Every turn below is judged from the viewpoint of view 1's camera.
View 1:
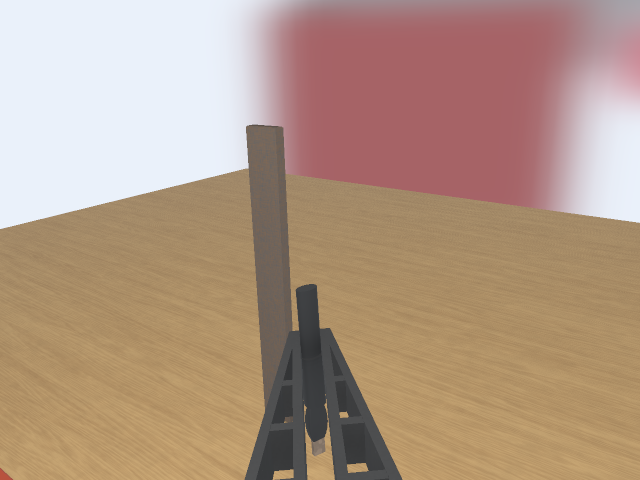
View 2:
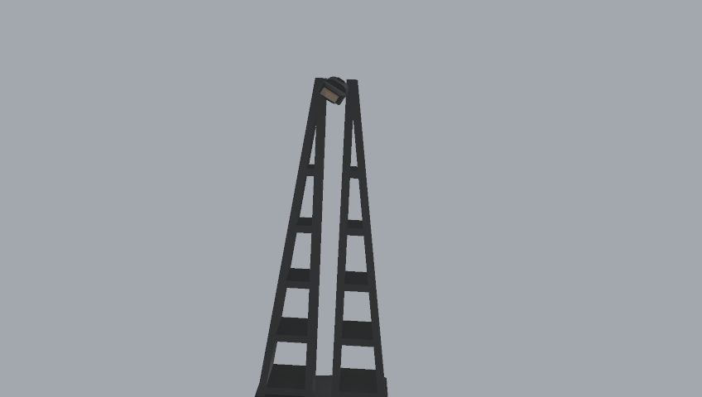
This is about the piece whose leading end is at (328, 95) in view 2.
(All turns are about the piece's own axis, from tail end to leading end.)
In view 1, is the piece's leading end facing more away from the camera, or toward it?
away

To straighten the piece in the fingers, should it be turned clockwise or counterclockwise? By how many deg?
clockwise, 29 degrees
